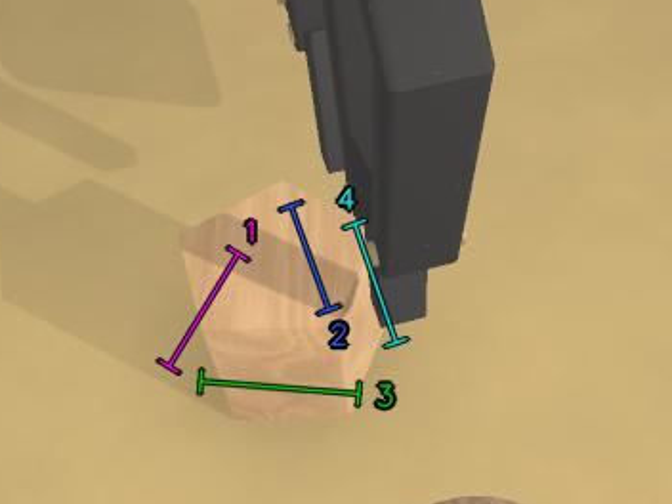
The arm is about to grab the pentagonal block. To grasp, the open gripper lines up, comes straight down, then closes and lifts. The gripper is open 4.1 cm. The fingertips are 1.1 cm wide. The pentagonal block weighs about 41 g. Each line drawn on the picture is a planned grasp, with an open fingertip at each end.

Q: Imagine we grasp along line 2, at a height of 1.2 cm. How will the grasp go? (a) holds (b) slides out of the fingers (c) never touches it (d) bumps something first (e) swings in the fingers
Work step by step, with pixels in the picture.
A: Open fingertips: (290, 206) and (328, 309)
Way in: a finger hits the pentagonal block at (338, 234).
Answer: d
